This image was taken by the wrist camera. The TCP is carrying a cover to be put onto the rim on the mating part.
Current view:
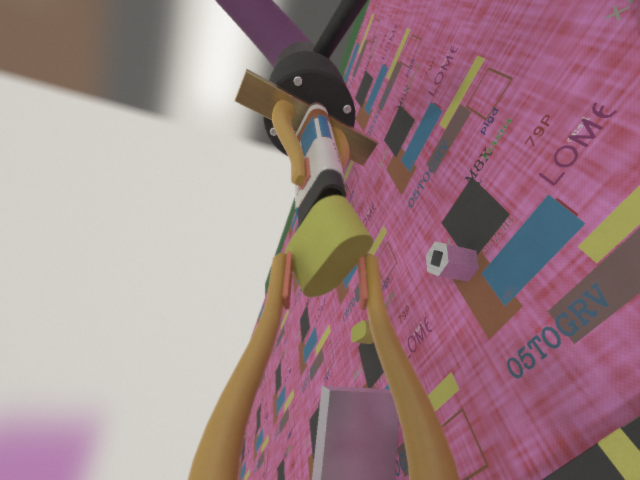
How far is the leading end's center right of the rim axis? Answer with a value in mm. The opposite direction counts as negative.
-2.9
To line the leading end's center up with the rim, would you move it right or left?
Right
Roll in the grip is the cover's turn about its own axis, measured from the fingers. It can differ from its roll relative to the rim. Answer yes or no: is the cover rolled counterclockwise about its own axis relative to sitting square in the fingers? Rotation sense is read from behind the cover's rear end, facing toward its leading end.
No
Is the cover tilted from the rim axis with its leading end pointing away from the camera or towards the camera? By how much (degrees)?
16° towards
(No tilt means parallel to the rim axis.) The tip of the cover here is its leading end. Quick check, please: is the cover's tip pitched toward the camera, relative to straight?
Yes
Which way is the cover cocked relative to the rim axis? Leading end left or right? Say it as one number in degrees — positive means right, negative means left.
-18
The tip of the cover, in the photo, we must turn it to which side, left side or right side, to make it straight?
right
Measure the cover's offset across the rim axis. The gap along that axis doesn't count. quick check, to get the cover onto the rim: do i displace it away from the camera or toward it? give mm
away from the camera, 3.8 mm
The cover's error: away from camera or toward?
Toward the camera.
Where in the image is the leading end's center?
(315, 229)
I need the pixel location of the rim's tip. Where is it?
(321, 212)
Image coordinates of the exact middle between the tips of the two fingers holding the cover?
(325, 258)
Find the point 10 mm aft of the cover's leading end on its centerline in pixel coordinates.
(327, 250)
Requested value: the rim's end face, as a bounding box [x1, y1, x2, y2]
[298, 184, 346, 238]
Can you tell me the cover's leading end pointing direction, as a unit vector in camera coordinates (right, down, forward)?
[-0.41, -0.74, 0.54]
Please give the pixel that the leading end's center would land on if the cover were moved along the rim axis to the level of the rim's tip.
(313, 205)
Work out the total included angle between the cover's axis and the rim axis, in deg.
24
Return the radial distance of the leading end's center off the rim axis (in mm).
4.8
